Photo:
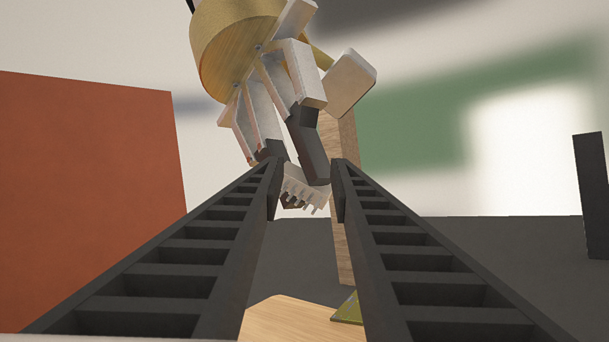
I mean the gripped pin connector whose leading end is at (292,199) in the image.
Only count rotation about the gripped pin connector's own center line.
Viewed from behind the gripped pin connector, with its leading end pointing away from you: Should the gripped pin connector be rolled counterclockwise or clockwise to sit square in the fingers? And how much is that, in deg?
Counterclockwise, 21°
